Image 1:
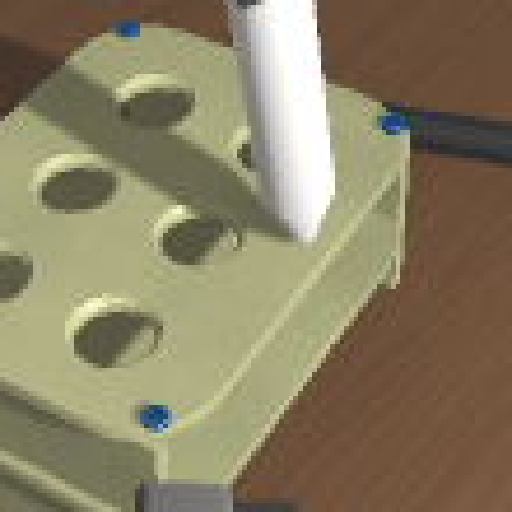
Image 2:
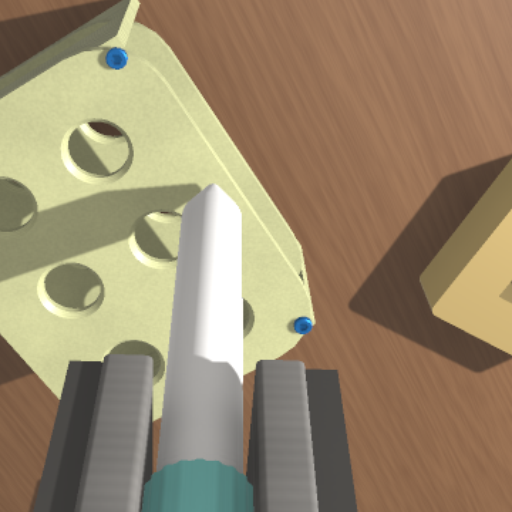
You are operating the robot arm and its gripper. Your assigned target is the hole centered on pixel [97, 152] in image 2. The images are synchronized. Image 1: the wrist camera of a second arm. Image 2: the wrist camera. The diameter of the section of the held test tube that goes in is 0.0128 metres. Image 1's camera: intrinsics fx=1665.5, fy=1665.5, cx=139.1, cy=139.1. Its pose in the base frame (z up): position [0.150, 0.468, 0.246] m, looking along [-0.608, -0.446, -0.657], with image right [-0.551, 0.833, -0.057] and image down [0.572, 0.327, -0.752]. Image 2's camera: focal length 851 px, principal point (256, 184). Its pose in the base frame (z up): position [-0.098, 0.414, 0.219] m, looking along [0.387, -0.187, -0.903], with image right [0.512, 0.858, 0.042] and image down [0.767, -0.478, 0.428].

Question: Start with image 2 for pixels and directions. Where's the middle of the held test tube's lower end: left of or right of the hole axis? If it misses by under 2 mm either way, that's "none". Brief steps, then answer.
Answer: Leading end at (212, 189), hole at (97, 152)
Gap along the axis ≈ 2.8 mm
Pushed straight in, it lands at (212, 184)
Its miss has a component of 119.3 px right
Scale that way ≈ 4.46 px/mm
Offset = 119.3 / 4.46 = 26.7 mm
Answer: right

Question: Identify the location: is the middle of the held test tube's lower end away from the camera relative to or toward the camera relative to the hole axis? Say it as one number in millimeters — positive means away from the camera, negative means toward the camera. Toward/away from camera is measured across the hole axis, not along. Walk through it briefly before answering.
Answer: Image 2: leading end at (212, 189), hole at (97, 152)
Image 1: leading end at (304, 237), hole at (274, 146)
Let g be the gap along the axis, d the offset away from image 2's camera, and s the offset to the right in image 2
s ≈ 26.8 mm
In image 2 it looks 0.2 mm out along the axis: 0.41 g + 0.9 d - 0.15 s = 0.2
In image 1 it looks -15.5 mm out along the axis: 0.75 g - 0.2 d - 0.63 s = -15.5
Solving: g = 2.8 mm, d = 3.4 mm
Answer: 3.4

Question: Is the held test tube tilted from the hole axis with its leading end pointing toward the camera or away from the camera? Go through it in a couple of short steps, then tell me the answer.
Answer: Leading end at (212, 189)
50 mm back along its center line: (205, 340)
If it were straight, that would be at (211, 315)
The difference has a component of 27.2 px away from the camera
At about 4.81 px/mm, that's 27.2 / 4.81 = 5.7 mm
Its tail end leans asin(5.7 / 50) = 7° that way, so its leading end points toward the camera
Answer: toward

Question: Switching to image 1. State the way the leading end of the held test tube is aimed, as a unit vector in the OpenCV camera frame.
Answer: [0.17, 0.72, 0.67]

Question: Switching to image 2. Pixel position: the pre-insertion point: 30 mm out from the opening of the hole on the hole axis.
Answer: (77, 213)

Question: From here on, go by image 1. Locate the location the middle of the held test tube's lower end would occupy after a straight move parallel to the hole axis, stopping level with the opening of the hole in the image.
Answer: (304, 248)
